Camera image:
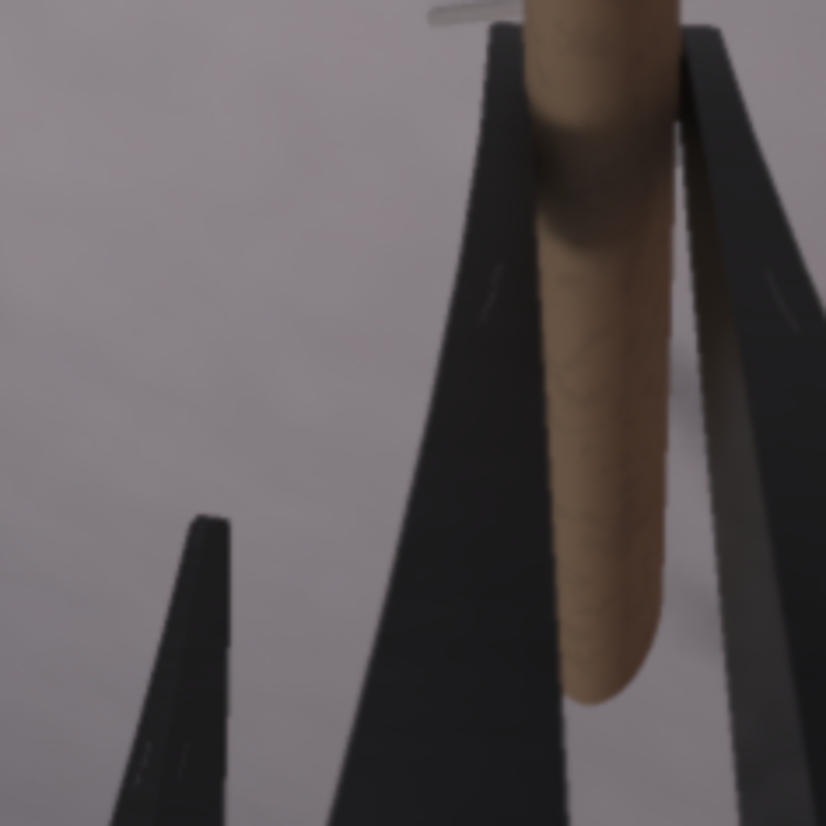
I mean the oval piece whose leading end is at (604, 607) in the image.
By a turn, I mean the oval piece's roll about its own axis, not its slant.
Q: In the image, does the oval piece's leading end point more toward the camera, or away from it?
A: Away
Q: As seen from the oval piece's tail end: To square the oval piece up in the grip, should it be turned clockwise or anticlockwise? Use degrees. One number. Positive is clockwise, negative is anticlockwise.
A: -13.8
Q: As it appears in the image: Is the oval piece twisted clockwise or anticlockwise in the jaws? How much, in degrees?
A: 13.8 degrees clockwise
